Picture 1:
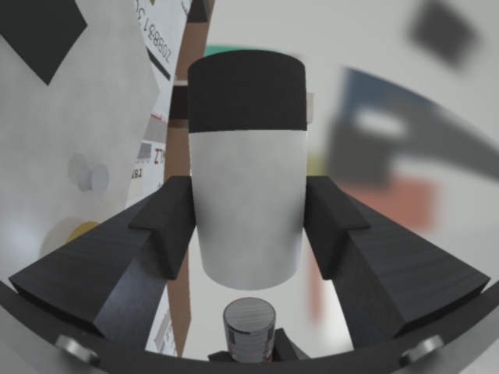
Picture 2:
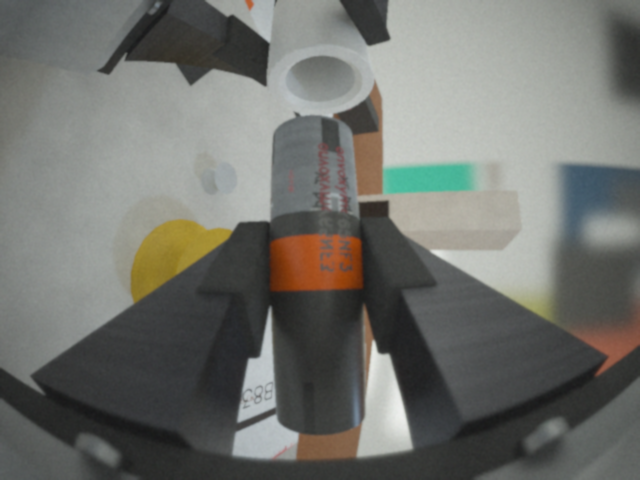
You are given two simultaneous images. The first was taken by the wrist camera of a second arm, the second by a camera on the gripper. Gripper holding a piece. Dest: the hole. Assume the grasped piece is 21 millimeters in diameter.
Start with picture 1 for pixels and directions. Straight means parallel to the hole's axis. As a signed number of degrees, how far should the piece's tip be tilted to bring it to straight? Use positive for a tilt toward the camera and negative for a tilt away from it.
+1.6°
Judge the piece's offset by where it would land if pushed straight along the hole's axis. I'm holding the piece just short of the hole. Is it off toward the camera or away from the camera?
It's off toward the camera.
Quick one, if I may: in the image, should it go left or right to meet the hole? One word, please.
right
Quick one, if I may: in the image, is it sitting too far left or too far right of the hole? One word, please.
left
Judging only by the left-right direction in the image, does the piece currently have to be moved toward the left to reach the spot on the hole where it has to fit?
No
